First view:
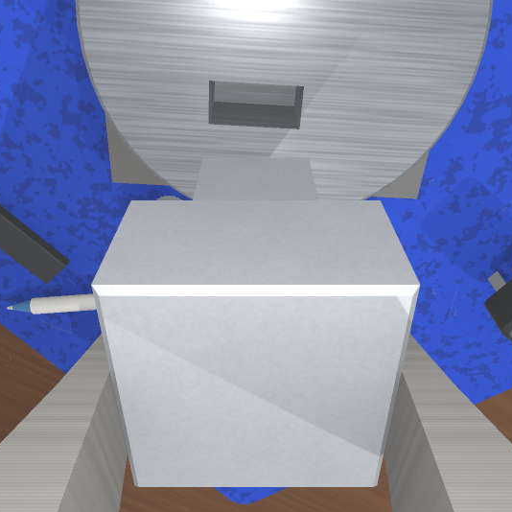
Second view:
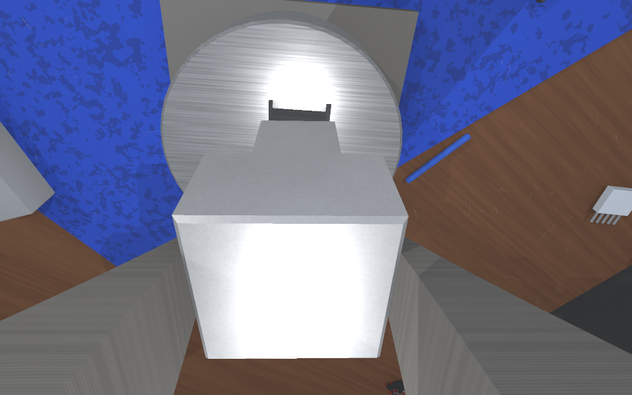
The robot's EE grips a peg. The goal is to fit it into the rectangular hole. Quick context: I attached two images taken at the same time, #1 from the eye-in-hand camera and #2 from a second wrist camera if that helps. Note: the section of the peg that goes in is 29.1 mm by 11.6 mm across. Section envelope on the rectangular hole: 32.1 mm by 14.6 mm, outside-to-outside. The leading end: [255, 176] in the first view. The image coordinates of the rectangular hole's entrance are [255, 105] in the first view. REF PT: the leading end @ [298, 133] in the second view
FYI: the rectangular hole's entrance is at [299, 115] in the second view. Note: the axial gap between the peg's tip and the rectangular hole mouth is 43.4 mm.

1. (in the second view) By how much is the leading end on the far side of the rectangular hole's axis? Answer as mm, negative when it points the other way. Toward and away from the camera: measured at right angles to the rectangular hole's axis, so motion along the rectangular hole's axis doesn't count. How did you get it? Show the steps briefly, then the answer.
The second view: leading end at [298, 133], rectangular hole at [299, 115]
The first view: leading end at [255, 176], rectangular hole at [255, 105]
Let g be the gap along the axis, d the offset away from the second view's camera, and s the offset to the right in the second view
s ≈ -0.4 mm
In the second view it looks 7.1 mm out along the axis: 0.34 g + 0.94 d = 7.1
In the first view it looks 18.9 mm out along the axis: 0.26 g - 0.97 d - 0.03 s = 18.9
Solving: g = 42.9 mm, d = -8.0 mm
Final answer: -8.0
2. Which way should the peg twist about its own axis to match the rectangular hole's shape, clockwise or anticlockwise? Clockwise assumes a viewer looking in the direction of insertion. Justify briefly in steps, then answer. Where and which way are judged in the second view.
Across its leading end, its midline runs from [265, 133] to [330, 133]
Matched to the rectangular hole, that would run from [265, 131] to [330, 135]
So it's rolled about 3° anticlockwise
Final answer: Clockwise
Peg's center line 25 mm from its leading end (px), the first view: [255, 215]
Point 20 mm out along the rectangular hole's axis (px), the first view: [255, 122]
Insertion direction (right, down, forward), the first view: [0.00, -0.56, 0.83]
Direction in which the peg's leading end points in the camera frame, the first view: [0.00, -0.56, 0.83]
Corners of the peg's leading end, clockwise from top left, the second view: [264, 122], [331, 123], [330, 144], [265, 143]
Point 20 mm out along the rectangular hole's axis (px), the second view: [299, 130]
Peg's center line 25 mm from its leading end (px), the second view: [297, 161]
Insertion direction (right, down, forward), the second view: [-0.02, -0.54, 0.84]
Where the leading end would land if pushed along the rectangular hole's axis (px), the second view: [299, 100]
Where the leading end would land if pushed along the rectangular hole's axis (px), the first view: [255, 128]
